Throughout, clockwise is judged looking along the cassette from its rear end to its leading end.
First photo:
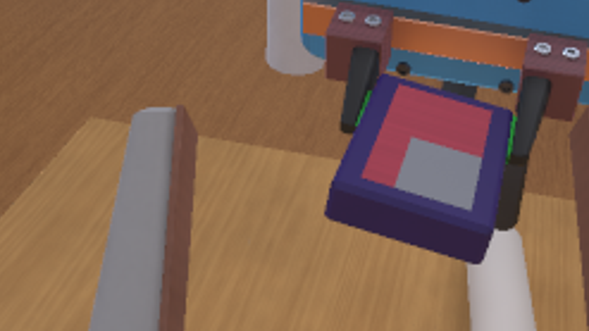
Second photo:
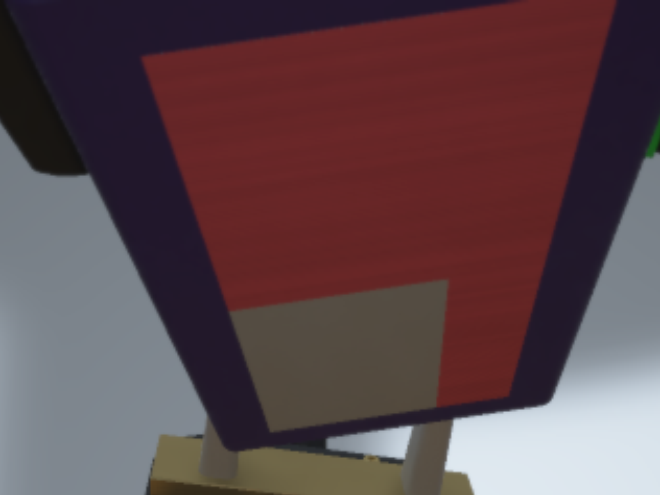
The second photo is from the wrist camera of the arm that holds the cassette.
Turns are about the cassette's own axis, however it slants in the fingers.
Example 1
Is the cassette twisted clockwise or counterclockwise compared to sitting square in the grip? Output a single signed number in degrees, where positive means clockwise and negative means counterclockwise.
-7
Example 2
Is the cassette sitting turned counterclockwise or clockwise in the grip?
counterclockwise
